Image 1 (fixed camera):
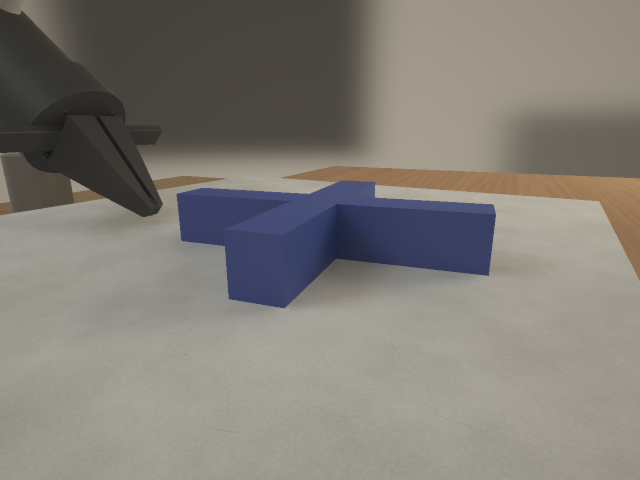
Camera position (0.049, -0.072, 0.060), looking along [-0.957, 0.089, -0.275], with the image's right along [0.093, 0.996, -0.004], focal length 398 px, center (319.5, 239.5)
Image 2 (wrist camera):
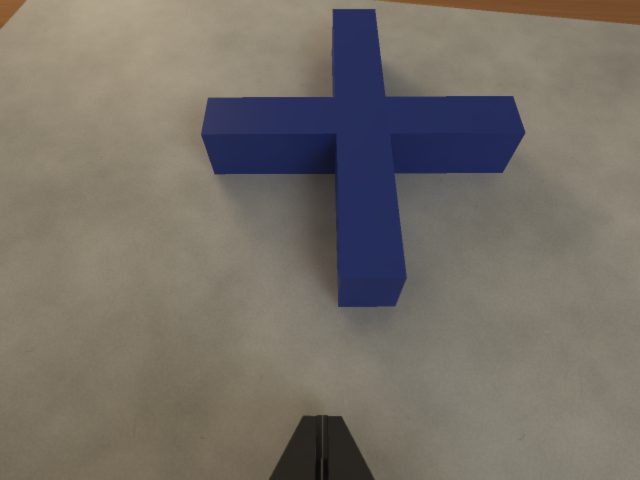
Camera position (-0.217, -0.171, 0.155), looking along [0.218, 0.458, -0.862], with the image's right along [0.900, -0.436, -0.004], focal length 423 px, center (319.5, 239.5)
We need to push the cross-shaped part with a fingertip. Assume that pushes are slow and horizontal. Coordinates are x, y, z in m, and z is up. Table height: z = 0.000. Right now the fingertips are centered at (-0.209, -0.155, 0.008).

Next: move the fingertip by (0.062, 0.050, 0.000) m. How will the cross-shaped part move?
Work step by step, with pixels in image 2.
The push goes from (322, 425) to (404, 234).
In image 2, it goes mostly up.
The center of mass is at (359, 136). Projected to the push's height, it's at (358, 144).
The push's line passes right of the center of mass.
Pushing up, right of the center of mass, turns it counterclockwise.
Answer: It slides, and turns counterclockwise by about 10° (seen from above).

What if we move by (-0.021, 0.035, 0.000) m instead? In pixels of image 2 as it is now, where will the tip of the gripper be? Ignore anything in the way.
(224, 355)

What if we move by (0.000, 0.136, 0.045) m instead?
(164, 59)
